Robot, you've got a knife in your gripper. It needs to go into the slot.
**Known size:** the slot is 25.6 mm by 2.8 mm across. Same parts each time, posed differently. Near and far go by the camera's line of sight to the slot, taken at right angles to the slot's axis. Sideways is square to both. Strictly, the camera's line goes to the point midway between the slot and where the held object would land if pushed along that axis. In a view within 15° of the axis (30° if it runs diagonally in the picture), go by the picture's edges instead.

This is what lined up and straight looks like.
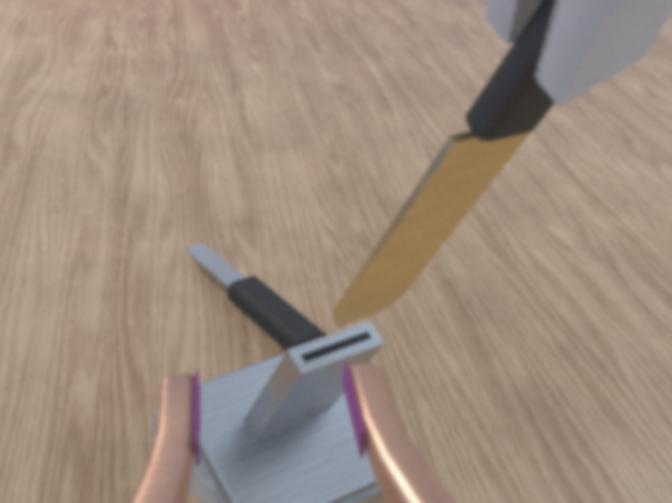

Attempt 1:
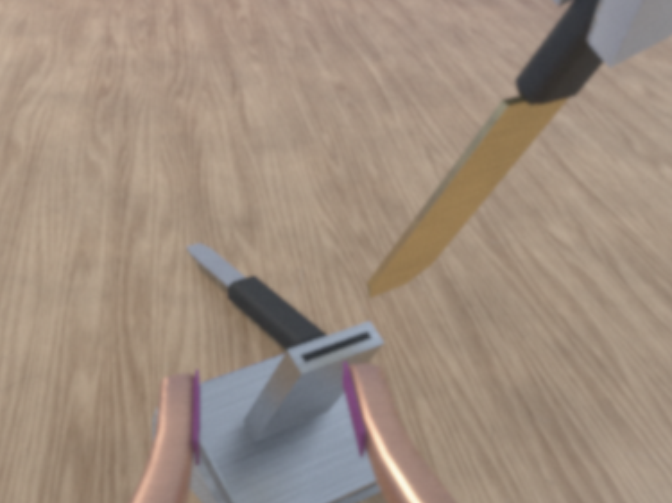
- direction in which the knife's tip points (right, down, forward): [-0.30, 0.49, 0.82]

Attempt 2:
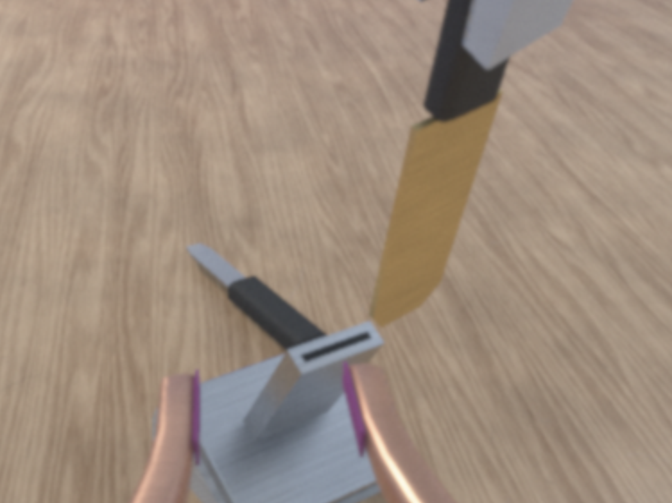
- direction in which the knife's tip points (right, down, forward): [0.00, 0.55, 0.83]

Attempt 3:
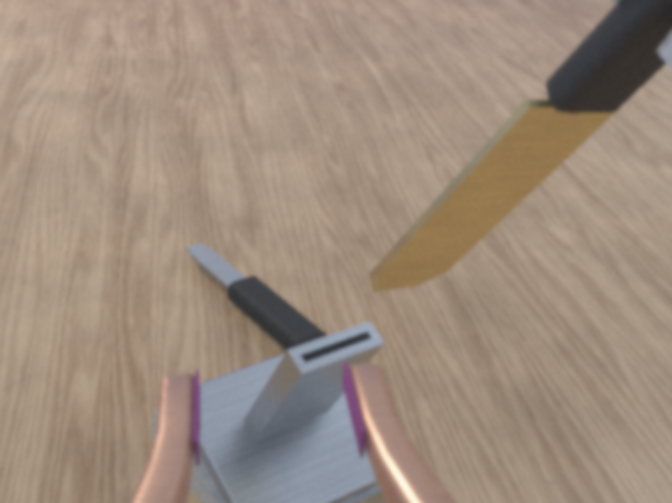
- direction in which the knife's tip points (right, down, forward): [-0.31, 0.39, 0.87]

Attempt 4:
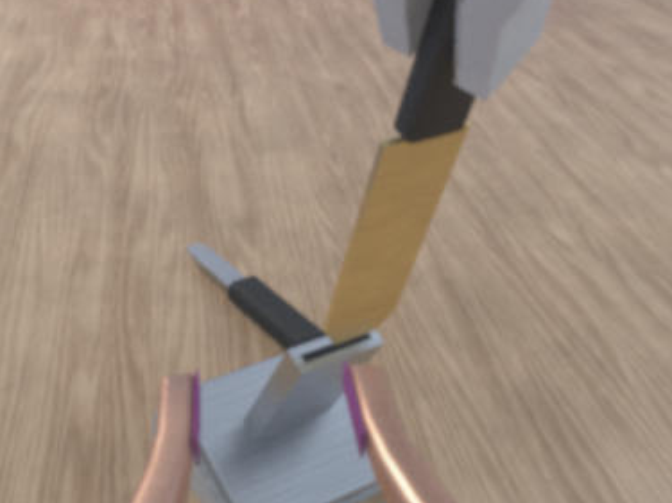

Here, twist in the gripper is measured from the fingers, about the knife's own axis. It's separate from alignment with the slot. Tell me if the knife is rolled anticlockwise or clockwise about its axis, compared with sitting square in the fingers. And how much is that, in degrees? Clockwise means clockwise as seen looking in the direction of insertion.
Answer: 18° clockwise
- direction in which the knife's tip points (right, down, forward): [-0.11, 0.59, 0.80]

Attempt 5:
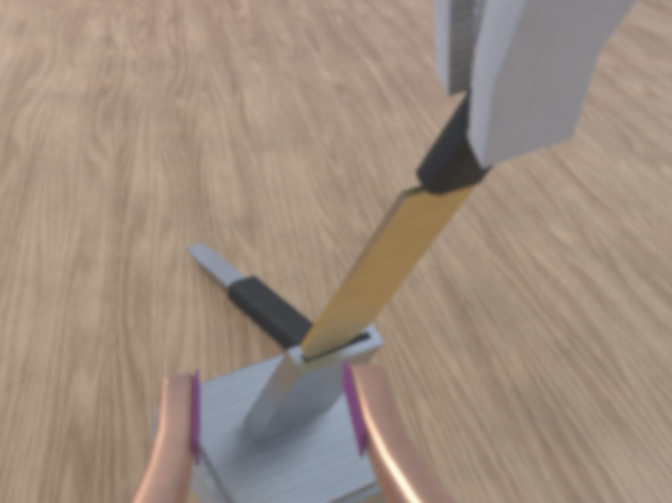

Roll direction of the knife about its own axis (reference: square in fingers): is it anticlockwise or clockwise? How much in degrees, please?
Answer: 17° anticlockwise
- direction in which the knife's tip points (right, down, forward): [-0.27, 0.48, 0.84]
